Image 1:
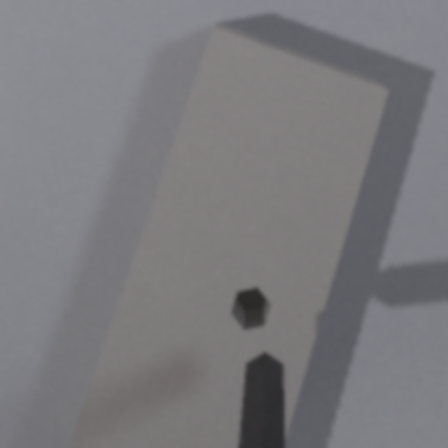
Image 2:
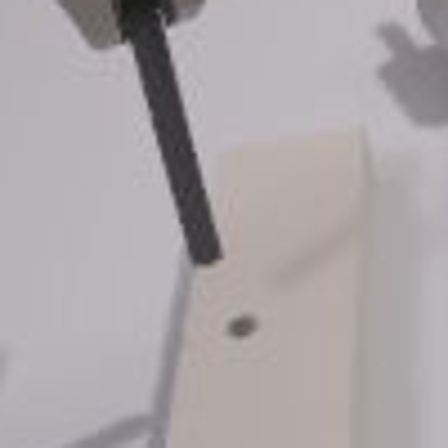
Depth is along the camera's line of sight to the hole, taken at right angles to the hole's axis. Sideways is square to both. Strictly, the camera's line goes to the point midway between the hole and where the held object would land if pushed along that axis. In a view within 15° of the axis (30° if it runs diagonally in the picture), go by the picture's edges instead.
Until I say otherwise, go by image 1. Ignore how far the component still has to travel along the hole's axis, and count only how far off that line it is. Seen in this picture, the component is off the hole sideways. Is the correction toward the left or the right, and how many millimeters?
Toward the left, 2 mm
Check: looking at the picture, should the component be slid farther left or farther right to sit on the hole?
Farther left
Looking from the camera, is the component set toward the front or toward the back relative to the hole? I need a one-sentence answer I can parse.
It is set toward the back.
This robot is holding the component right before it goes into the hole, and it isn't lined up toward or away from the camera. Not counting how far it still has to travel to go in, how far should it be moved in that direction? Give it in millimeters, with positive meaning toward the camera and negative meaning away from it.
+3 mm
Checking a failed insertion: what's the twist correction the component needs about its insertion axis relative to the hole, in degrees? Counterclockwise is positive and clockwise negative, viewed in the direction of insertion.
-19°
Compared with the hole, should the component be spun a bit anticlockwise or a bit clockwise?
clockwise
